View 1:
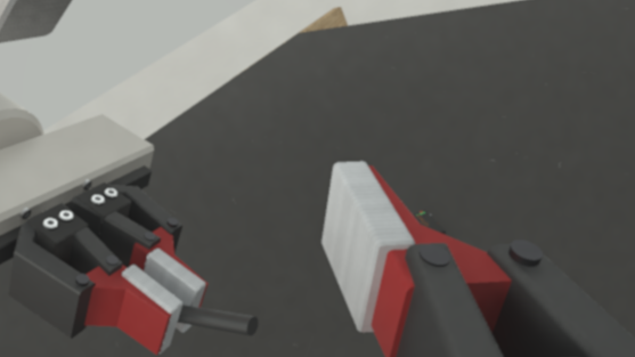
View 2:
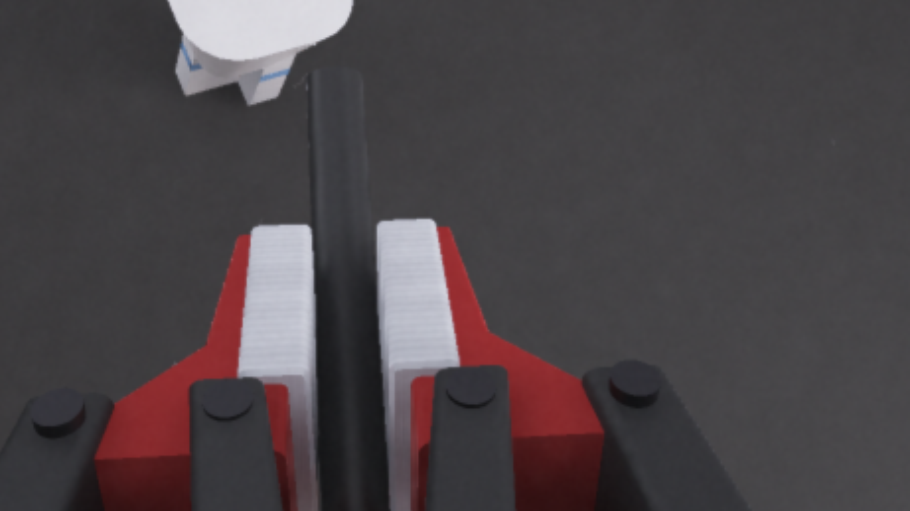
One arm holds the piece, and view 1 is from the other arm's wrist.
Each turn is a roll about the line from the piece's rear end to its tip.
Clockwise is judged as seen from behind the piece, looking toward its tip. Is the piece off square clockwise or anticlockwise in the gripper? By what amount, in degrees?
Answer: 0°
